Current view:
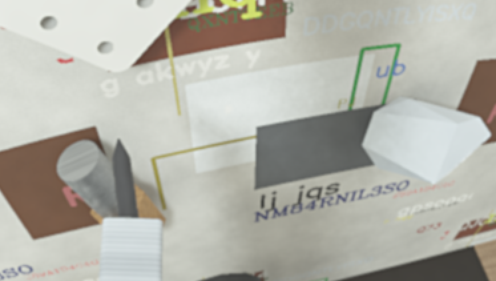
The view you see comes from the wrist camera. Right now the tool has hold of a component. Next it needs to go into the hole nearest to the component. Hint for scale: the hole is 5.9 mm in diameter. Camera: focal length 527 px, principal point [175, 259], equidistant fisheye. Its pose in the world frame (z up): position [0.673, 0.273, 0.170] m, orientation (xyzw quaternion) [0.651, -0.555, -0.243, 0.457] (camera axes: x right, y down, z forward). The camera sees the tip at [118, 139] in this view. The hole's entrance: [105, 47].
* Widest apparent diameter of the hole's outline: 17 px
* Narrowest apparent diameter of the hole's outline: 13 px
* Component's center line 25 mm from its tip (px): [127, 205]
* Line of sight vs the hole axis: 38°
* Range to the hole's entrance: 18.7 cm
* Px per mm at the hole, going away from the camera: 2.2
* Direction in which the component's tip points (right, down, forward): [-0.16, -0.83, 0.53]
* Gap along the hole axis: 44.5 mm
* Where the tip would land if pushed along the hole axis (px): [102, 46]
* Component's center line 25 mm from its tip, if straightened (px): [131, 209]

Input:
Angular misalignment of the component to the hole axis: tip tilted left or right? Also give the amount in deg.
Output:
Right, 2°

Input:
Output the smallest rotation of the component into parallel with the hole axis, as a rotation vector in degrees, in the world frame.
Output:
[3, -4, 0]

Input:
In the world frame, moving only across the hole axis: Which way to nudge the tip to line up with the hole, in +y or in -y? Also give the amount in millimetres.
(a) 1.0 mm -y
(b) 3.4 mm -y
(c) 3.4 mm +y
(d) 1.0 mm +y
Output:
a

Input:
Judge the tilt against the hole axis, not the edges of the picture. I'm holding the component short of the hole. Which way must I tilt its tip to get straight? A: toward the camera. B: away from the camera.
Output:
A

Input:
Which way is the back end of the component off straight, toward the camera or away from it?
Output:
Toward the camera, by 4°.

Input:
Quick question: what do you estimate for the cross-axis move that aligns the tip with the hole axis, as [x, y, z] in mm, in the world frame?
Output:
[-0.4, -1.0, 0.0]
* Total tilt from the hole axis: 5°
